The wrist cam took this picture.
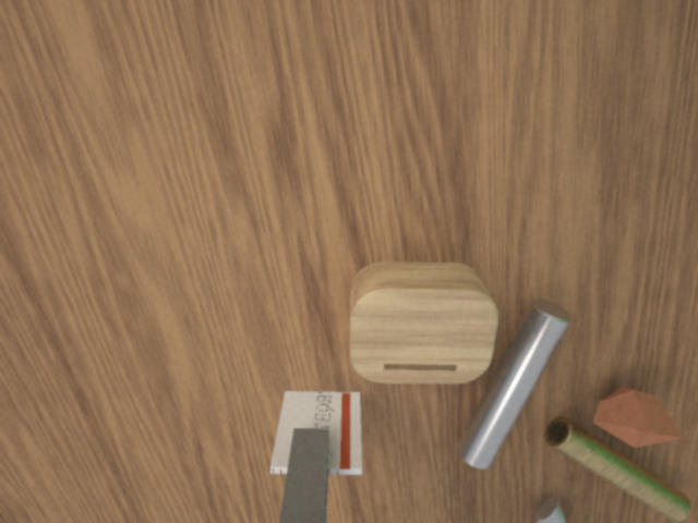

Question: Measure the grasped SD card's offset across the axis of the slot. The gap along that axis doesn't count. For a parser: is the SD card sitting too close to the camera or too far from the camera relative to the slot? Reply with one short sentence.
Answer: It is too far from the camera.
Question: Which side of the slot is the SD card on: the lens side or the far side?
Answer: the far side
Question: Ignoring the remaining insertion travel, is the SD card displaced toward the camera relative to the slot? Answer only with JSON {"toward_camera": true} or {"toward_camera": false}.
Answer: {"toward_camera": false}
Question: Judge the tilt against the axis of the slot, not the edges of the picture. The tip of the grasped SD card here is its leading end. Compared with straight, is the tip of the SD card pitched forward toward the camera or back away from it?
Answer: The tip is pitched back away from the camera.
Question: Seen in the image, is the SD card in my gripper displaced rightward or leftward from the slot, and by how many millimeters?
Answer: Leftward, 33 mm
